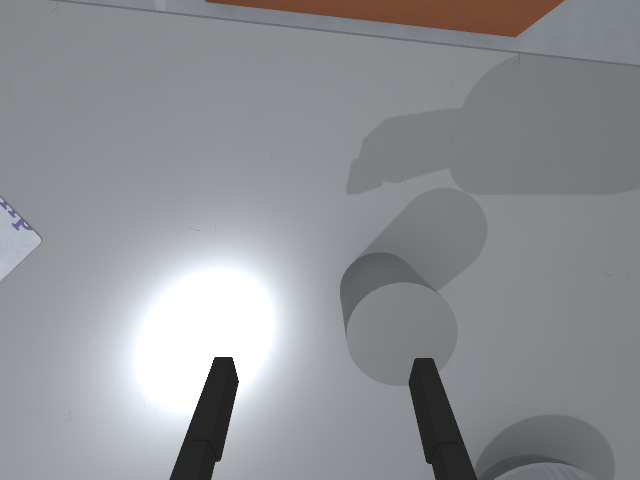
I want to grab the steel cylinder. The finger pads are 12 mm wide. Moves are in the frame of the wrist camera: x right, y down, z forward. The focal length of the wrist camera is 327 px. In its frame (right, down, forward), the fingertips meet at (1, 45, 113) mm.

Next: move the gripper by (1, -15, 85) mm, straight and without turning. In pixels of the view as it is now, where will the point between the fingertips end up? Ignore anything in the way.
(323, 288)

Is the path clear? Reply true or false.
false

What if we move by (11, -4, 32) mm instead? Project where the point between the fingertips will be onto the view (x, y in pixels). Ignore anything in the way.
(347, 332)

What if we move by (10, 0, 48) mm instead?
(341, 331)

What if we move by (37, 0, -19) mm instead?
(452, 395)

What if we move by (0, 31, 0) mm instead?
(323, 461)

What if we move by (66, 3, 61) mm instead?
(446, 329)

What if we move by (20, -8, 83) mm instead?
(356, 301)

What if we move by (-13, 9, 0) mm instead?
(286, 395)

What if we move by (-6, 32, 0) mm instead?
(307, 462)
